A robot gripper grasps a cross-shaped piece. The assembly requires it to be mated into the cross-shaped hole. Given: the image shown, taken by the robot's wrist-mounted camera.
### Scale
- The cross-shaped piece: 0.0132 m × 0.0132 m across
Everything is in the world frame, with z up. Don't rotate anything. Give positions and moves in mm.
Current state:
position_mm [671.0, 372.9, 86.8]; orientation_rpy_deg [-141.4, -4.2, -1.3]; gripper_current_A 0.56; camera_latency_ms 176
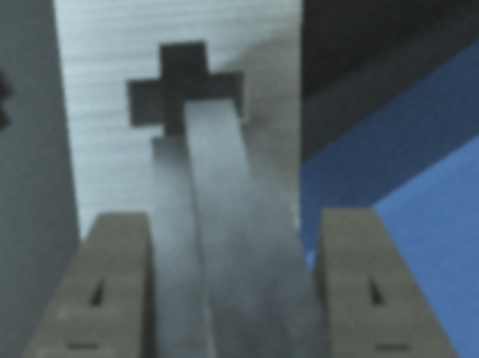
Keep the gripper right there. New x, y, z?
[671.0, 372.9, 86.8]
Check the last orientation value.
[-141.4, -4.2, -1.3]
